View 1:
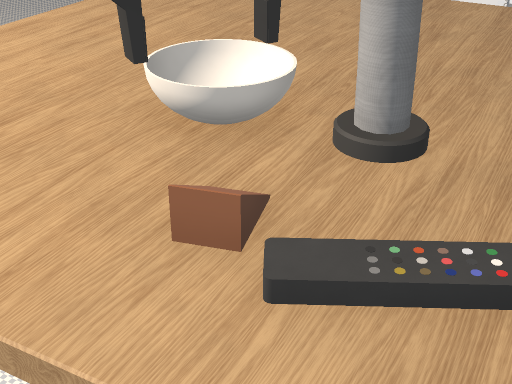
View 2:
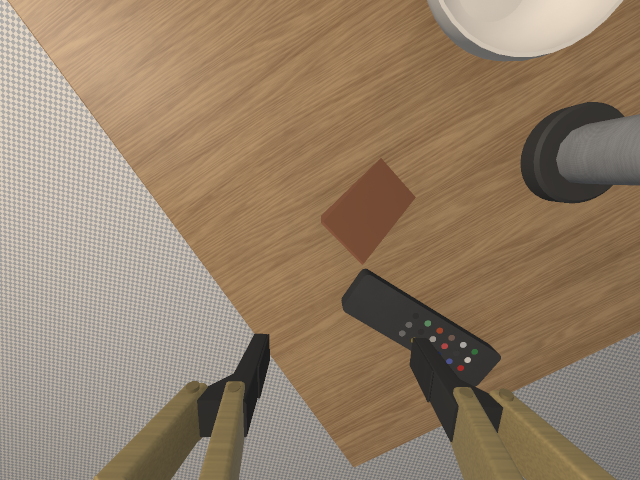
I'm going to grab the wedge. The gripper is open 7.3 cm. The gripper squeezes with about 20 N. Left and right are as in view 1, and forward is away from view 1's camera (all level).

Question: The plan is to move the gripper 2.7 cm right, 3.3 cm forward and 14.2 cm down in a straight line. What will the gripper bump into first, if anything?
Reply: Nothing
